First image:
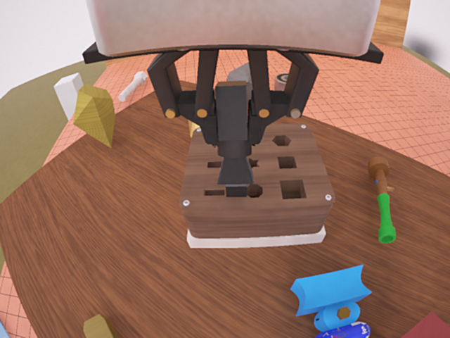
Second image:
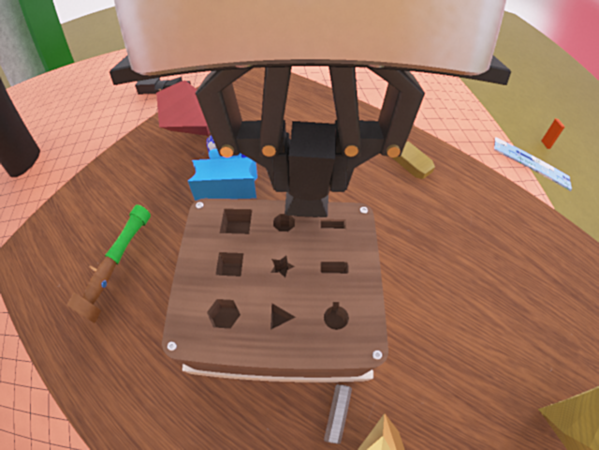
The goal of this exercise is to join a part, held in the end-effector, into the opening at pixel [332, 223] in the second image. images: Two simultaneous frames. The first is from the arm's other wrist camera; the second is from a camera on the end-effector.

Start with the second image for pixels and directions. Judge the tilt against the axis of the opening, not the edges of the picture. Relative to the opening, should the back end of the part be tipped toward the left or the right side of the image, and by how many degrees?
Toward the left side, 2 degrees
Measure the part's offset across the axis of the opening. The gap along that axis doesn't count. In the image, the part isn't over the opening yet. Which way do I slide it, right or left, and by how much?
Right, 15 mm
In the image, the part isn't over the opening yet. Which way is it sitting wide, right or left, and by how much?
Left, 15 mm
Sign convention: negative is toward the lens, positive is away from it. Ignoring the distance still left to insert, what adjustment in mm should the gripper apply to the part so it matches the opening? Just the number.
-3
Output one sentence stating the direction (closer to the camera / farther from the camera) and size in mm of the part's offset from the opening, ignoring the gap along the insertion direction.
The part is 3 mm farther from the camera.
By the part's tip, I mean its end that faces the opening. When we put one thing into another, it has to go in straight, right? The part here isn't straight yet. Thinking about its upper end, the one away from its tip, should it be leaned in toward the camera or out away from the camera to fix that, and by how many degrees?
Out away from the camera, 15 degrees.
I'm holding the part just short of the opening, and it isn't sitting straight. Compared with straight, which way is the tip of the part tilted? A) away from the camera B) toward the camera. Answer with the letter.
A
